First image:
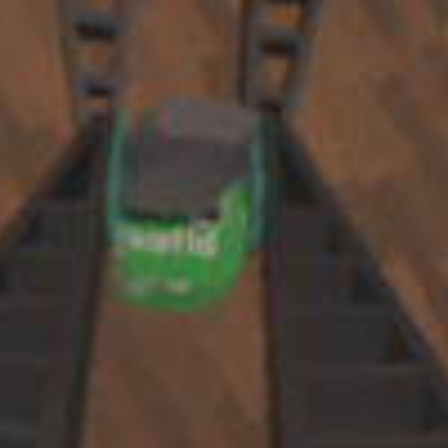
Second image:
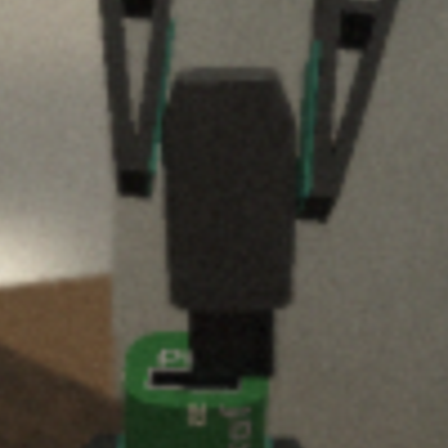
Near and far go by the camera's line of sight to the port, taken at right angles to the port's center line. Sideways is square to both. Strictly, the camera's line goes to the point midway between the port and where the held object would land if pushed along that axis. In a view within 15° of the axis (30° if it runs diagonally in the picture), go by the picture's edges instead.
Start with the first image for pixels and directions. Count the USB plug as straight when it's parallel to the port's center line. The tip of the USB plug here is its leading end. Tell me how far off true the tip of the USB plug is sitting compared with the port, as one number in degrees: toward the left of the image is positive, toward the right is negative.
2°
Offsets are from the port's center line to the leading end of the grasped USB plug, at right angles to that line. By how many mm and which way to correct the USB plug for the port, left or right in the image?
4.6 mm right
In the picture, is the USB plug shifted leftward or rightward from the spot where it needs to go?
It's shifted leftward.
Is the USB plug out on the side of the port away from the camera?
No
